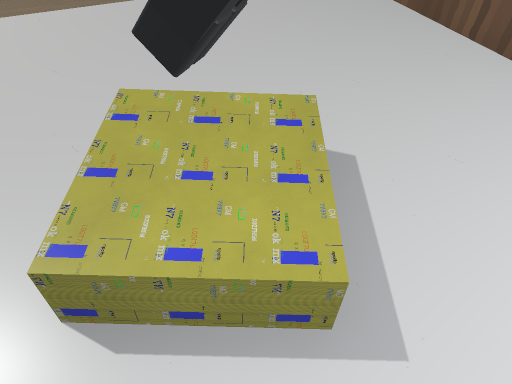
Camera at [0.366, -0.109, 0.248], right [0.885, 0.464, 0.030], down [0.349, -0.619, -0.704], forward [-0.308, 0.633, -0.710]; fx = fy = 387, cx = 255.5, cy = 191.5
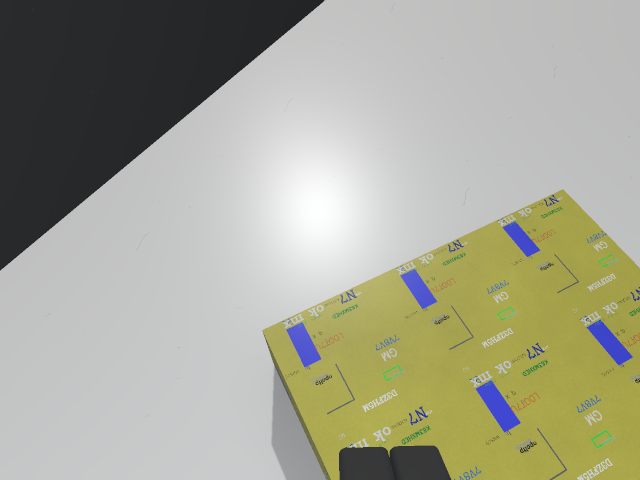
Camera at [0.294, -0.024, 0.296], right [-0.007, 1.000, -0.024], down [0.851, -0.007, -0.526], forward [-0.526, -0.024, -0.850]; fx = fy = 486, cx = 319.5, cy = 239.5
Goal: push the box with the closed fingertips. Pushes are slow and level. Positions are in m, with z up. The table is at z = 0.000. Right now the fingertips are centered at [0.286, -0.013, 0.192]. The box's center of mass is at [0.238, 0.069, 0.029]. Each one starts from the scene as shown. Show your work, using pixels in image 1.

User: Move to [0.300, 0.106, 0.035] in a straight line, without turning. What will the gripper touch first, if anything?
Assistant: Path of the gripper's tip: [170, 44] to [300, 183]
Height above the table: 0.192 m to 0.035 m
After 0.161 m, a finger hits the box at [296, 182].
Answer: The box

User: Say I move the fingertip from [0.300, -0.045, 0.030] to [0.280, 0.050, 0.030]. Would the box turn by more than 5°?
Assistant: Center of mass: [209, 190]
Path: [192, 354] to [243, 226]
Looking along the push, its line passes 0.037 m right of the center of mass.
Pushing on the right turns it counterclockwise.
Answer: Yes.

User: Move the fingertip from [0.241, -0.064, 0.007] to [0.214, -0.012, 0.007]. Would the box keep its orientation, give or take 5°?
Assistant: Center of mass: [209, 190]
Path: [97, 351] to [122, 270]
Looking along the push, its line passes 0.058 m left of the center of mass.
Pushing on the left turns it clockwise.
Answer: No.

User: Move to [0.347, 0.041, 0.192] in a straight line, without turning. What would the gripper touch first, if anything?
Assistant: Path of the gripper's tip: [170, 44] to [396, 27]
Height above the table: 0.192 m to 0.192 m
Nothing is in the way.
Answer: Nothing

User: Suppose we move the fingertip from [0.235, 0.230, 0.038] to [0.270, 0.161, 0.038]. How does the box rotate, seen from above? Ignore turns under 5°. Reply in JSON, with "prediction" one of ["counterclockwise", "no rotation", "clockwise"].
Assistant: Center of mass: [209, 190]
Path: [289, 88] to [293, 132]
Looking along the push, its line passes 0.070 m left of the center of mass.
Pushing on the left turns it clockwise.
Answer: {"prediction": "clockwise"}

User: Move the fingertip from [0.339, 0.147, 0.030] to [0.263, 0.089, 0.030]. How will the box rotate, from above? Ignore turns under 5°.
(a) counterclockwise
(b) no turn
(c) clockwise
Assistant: Center of mass: [209, 190]
Path: [361, 174] to [248, 185]
Looking along the push, its line passes 0.001 m right of the center of mass.
That leaves almost no lever to turn it.
Answer: b

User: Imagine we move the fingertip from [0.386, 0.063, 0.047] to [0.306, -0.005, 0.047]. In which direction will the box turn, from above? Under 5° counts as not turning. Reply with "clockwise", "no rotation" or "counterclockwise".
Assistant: Center of mass: [209, 190]
Path: [401, 258] to [237, 288]
Looking along the push, its line passes 0.101 m left of the center of mass.
Pushing on the left turns it clockwise.
Answer: clockwise

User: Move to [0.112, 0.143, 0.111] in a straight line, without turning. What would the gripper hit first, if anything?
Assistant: Path of the gripper's tip: [170, 44] to [126, 19]
Height above the table: 0.192 m to 0.111 m
Nothing is in the way.
Answer: Nothing
